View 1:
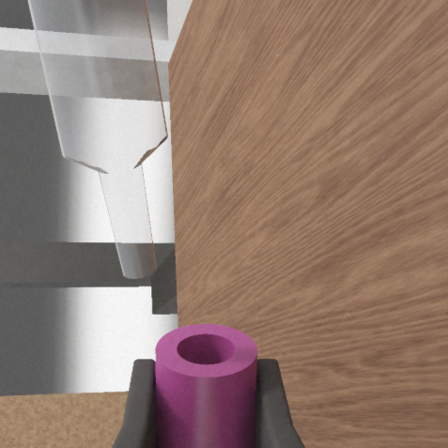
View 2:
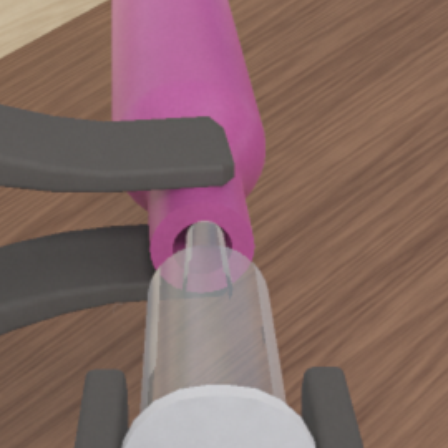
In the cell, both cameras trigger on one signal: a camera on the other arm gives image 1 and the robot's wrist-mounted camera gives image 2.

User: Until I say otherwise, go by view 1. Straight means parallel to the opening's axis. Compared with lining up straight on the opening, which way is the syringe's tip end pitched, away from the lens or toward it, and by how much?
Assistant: Away from the lens, 2.8°
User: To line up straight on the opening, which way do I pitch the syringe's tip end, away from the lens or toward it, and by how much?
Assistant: Toward the lens, 2.8°
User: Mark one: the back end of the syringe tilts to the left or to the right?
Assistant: left
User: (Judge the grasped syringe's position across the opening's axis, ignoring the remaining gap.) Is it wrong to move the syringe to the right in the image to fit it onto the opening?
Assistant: No
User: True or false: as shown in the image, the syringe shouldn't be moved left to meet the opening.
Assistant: True
